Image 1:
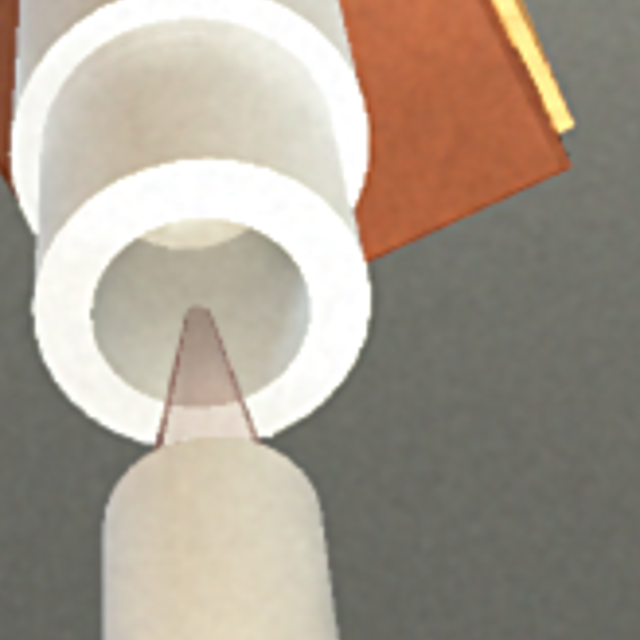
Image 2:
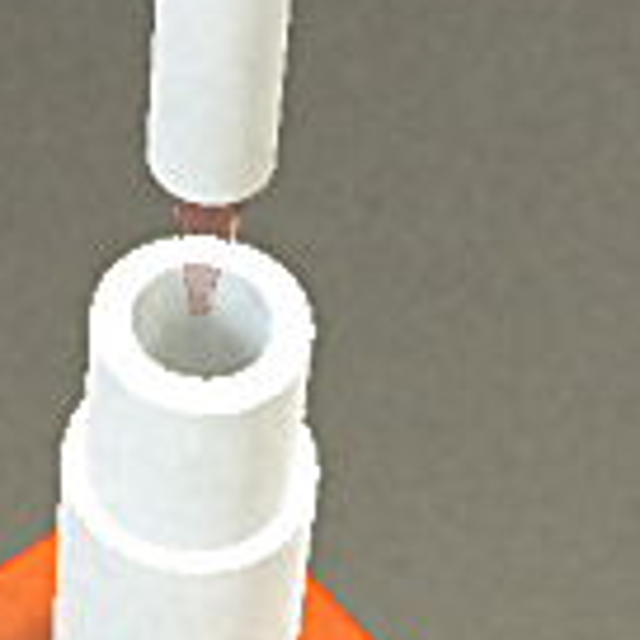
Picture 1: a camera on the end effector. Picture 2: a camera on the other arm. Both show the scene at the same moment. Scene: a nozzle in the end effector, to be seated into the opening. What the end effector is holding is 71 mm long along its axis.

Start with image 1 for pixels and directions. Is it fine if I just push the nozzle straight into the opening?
Yes. It's lined up and straight, so guide it straight in.
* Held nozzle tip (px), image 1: (198, 316)
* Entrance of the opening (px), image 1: (201, 314)
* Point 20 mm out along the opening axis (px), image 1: (216, 506)
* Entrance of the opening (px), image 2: (202, 320)
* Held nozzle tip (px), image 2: (199, 309)
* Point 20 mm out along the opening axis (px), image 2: (214, 176)
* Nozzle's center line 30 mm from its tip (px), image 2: (216, 88)
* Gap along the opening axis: 1.0 mm
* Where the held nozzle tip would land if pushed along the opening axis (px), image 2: (198, 317)
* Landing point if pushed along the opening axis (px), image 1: (197, 308)
